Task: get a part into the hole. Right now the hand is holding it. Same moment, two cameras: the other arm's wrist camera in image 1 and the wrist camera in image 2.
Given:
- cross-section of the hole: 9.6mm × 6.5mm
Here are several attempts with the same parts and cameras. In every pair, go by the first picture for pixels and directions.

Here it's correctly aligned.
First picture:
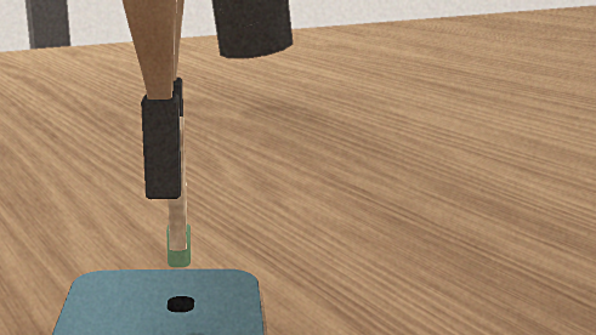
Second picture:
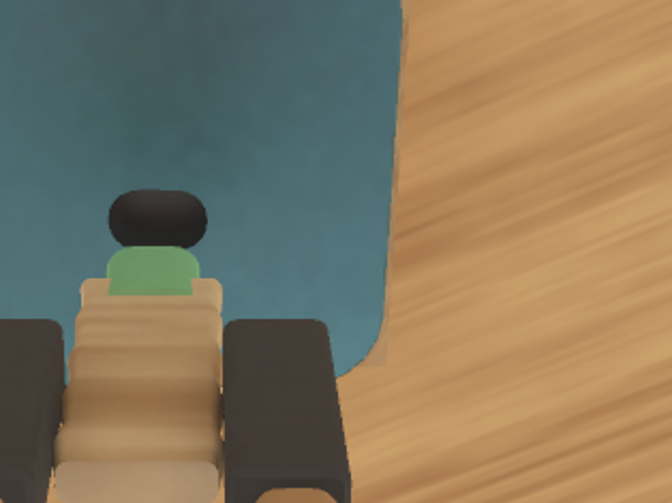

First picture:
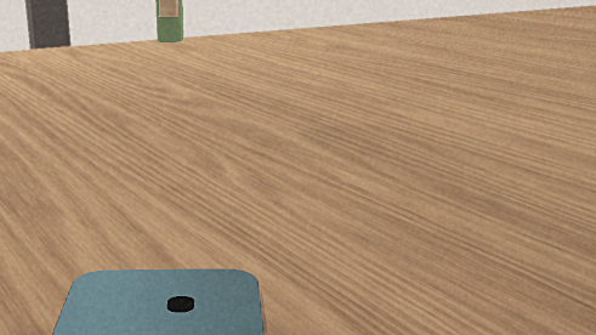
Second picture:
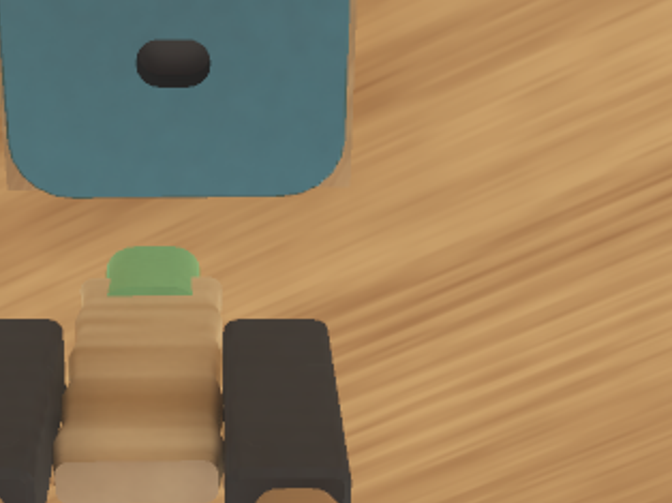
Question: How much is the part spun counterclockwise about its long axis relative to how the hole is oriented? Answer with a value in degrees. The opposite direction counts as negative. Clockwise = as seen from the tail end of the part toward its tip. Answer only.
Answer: 0.0

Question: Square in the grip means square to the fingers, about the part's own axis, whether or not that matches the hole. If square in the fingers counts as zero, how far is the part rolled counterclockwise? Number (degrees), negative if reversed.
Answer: 0.8

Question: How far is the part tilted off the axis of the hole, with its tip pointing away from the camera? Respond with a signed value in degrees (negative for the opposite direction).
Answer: 0.0

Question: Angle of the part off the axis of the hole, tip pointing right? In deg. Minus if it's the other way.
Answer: 0.0

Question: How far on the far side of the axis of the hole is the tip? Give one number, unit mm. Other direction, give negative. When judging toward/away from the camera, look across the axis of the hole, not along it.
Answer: -0.3

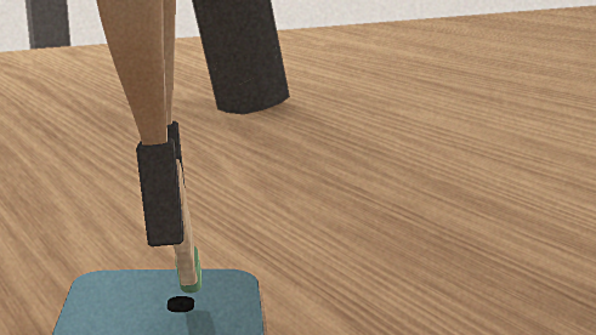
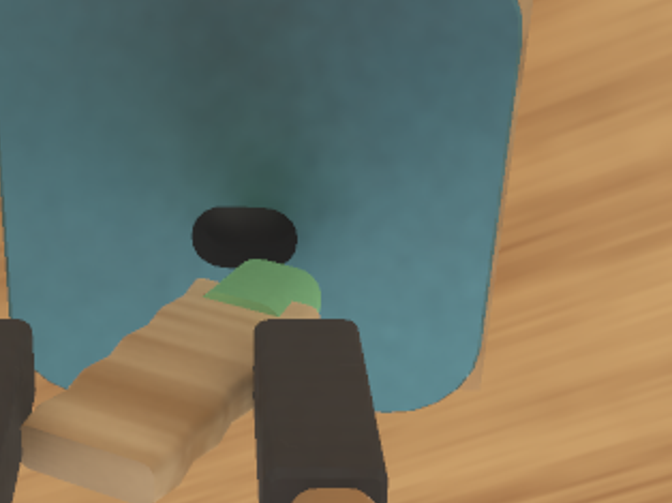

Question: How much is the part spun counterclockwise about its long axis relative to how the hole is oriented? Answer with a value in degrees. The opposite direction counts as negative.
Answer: 0.7

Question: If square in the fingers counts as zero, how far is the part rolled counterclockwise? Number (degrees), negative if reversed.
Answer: -1.7

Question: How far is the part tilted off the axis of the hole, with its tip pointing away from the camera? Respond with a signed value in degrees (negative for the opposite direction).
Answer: 23.4

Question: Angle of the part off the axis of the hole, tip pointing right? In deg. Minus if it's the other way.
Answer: 6.6

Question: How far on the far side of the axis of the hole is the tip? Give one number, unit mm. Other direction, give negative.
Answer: 3.3

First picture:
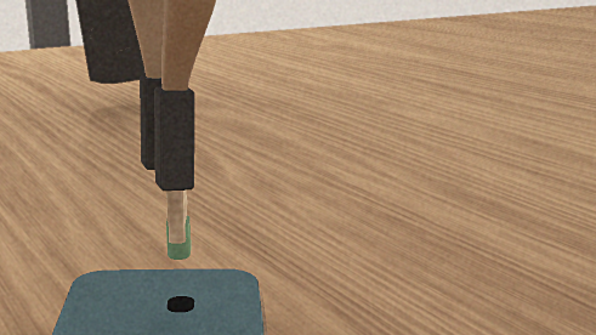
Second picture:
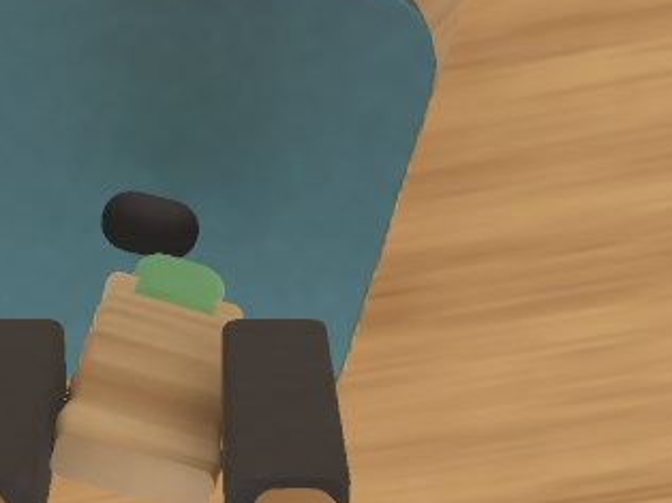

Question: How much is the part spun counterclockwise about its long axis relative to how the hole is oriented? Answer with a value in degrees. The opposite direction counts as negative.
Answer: -1.9

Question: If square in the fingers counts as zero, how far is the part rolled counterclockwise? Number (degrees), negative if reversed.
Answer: -15.5

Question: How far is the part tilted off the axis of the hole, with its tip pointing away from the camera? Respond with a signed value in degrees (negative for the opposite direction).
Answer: 2.5

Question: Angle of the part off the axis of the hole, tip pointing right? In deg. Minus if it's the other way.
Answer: 0.9

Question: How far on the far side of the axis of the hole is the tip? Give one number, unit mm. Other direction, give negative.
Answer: 3.5

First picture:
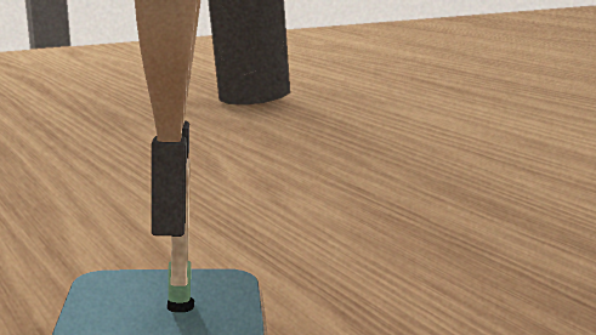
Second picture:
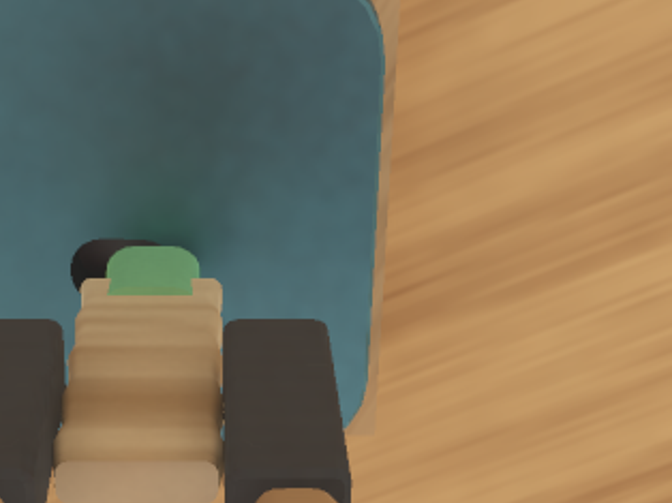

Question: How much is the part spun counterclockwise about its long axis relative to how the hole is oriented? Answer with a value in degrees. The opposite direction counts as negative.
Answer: 0.0

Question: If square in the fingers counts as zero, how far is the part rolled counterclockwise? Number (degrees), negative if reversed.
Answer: 0.0

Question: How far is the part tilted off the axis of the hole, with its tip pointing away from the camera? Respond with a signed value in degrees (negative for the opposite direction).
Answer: -2.6

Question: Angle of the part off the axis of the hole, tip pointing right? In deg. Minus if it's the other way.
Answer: -2.7

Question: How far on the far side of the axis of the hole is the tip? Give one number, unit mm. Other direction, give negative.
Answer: 2.8
